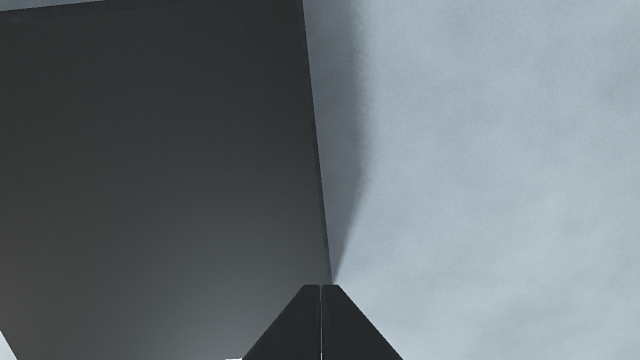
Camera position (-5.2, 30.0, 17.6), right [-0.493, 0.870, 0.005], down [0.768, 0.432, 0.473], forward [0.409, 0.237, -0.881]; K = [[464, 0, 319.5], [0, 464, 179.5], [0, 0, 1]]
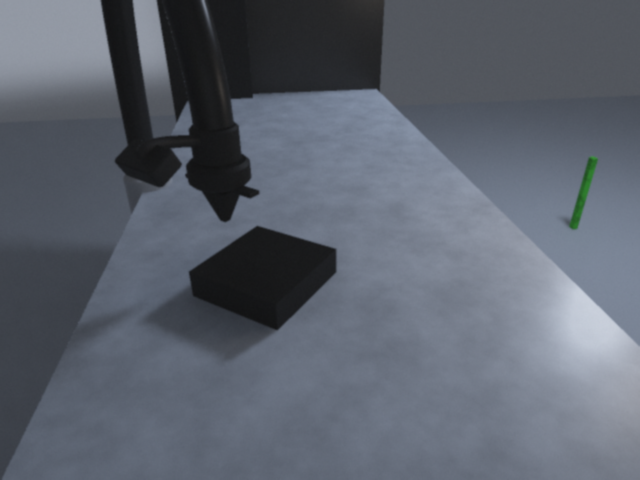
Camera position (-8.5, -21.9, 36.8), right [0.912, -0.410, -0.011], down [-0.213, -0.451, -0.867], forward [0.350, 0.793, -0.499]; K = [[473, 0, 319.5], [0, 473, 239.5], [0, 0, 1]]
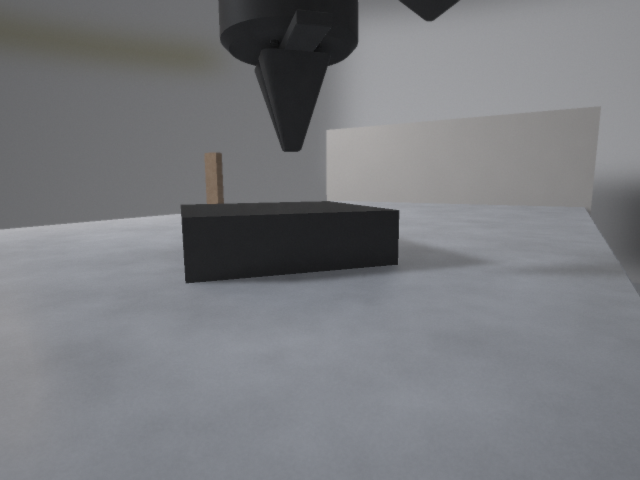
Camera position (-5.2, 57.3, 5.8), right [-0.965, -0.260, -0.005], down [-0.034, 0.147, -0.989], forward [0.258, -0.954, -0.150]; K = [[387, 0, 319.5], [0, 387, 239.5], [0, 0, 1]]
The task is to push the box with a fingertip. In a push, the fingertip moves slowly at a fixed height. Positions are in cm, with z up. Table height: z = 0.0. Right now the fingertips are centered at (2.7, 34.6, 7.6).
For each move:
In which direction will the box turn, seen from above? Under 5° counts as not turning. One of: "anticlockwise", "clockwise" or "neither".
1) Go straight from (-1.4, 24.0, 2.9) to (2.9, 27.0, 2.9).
neither
